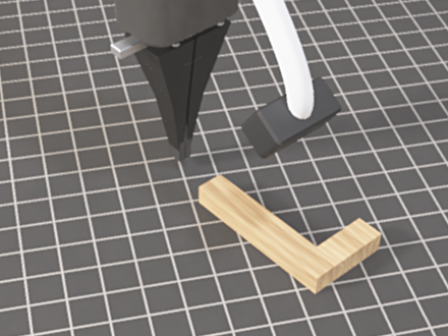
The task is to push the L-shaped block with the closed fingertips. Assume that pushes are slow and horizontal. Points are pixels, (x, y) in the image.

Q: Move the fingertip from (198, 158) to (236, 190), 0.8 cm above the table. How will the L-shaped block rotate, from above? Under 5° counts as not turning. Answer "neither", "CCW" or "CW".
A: neither
